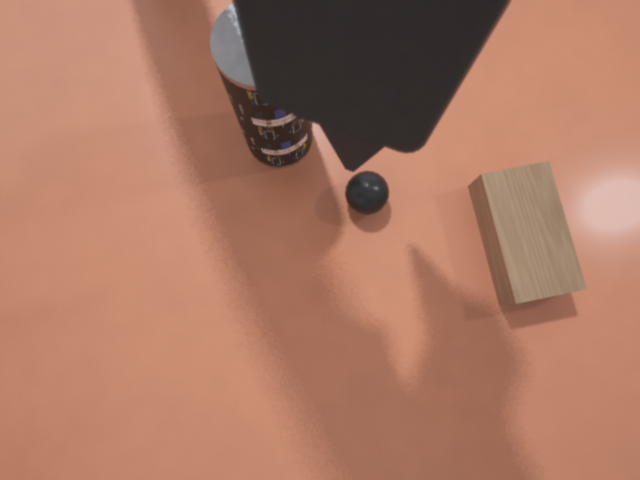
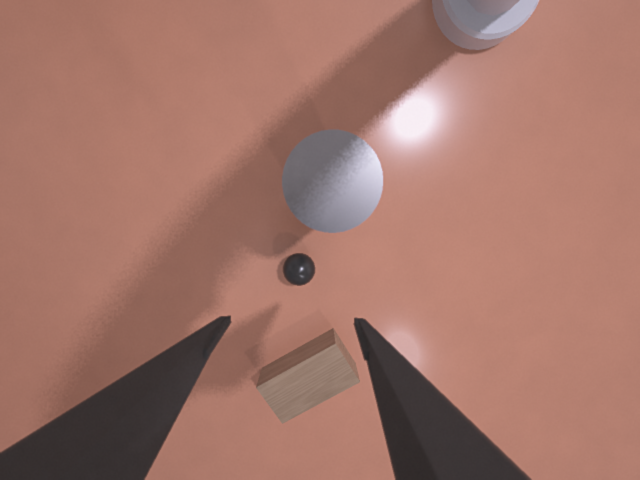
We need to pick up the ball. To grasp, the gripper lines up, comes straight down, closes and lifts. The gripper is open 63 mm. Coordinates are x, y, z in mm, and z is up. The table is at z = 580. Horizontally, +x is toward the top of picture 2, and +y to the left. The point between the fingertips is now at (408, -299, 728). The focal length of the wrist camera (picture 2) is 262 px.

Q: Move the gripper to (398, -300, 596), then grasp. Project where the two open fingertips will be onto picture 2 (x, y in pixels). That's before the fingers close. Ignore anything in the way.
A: (273, 267) and (335, 268)

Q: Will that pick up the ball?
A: Yes.

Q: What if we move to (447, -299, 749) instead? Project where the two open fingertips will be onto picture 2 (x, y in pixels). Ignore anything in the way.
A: (209, 254) and (363, 258)

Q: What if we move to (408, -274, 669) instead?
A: (222, 281) and (308, 283)

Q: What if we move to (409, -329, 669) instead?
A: (297, 279) and (382, 281)

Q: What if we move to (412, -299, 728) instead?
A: (230, 311) and (353, 313)
